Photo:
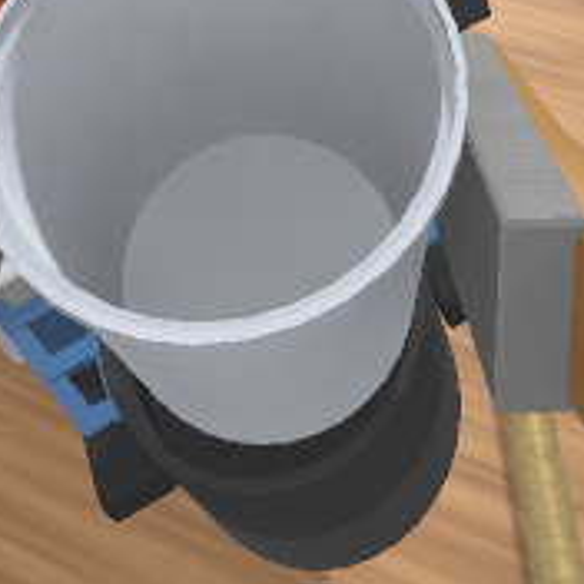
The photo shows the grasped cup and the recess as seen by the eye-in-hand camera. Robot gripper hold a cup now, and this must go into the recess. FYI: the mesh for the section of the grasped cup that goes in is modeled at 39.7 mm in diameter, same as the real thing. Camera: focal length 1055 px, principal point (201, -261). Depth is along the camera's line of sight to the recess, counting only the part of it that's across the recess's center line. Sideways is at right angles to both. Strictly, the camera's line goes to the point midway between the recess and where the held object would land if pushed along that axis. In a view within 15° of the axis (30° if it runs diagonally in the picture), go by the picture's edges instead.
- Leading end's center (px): (262, 271)
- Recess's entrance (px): (255, 293)
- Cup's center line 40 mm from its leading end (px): (220, 113)
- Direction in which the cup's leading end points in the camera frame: [0.15, 0.75, 0.64]
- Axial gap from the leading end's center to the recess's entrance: 8.3 mm
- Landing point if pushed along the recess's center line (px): (277, 297)
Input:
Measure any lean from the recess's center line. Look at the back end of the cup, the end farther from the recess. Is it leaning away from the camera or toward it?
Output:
Toward it
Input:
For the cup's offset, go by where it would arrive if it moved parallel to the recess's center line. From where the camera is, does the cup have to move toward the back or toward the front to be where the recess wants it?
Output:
back
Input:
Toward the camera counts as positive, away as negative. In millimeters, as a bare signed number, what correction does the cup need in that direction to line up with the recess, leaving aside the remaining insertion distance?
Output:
-2.1
